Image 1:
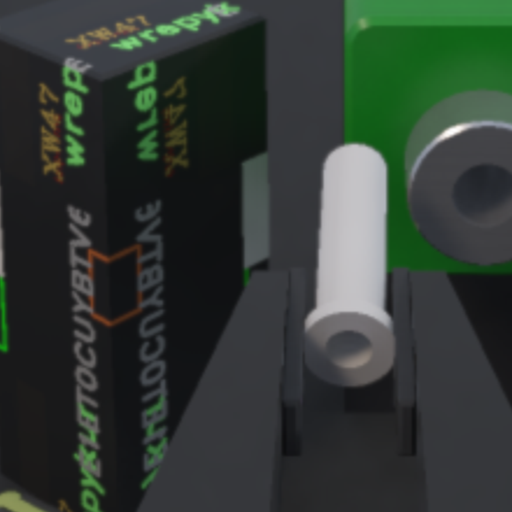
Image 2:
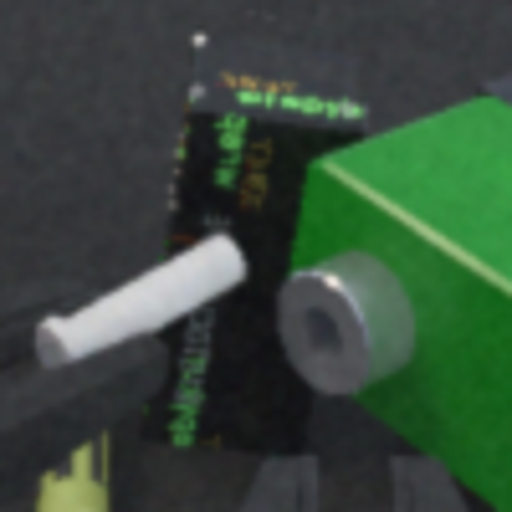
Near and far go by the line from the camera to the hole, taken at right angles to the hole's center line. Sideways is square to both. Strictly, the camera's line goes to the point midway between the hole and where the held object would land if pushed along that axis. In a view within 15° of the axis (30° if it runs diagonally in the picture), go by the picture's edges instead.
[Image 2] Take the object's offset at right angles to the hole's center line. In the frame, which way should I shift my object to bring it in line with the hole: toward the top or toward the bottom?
bottom

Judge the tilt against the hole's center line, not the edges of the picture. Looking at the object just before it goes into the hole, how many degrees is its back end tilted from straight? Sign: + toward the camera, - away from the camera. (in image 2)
-8°

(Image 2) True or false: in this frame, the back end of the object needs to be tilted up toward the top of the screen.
True

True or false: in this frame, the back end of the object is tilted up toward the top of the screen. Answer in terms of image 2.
False

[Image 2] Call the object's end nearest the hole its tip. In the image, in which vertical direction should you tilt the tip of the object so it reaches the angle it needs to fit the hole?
Down

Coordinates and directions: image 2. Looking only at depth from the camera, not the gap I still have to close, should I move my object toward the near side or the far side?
Toward the near side.

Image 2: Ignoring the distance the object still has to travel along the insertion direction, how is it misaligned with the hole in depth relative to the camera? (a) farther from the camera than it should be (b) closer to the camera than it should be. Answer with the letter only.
a

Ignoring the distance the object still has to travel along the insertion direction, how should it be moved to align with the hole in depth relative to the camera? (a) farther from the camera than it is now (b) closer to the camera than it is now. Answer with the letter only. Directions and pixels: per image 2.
b
